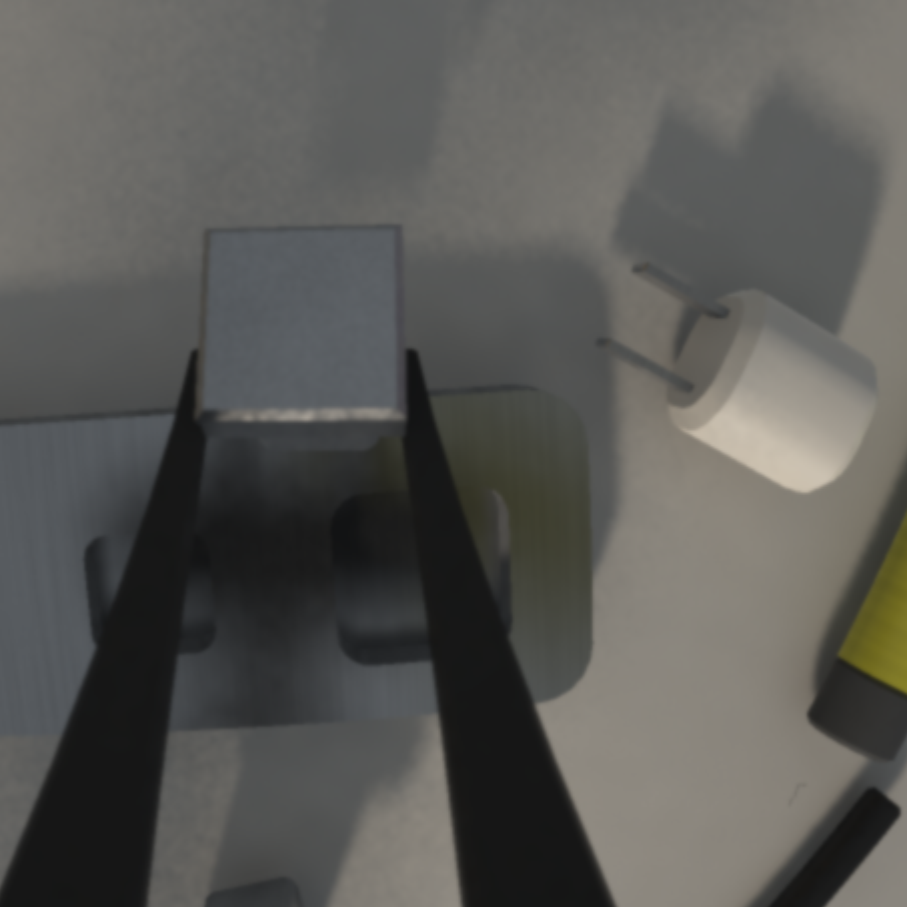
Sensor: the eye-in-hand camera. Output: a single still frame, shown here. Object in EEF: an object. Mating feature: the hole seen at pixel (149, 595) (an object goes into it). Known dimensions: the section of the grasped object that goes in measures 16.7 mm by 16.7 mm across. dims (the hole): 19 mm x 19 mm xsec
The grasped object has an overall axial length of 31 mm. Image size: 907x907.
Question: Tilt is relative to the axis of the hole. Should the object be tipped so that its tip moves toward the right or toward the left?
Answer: Its tip should move toward the left.
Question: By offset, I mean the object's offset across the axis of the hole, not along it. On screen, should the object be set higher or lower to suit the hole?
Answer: lower
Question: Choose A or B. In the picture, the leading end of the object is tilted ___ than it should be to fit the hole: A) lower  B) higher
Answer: A
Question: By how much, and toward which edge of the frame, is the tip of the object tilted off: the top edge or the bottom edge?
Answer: 20° toward the bottom edge
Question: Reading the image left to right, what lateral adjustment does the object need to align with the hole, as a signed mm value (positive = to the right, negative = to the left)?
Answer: -25.1 mm
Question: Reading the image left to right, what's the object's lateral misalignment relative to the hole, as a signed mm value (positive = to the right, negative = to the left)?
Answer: +25.1 mm
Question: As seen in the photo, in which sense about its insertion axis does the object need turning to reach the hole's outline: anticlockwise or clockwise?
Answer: anticlockwise
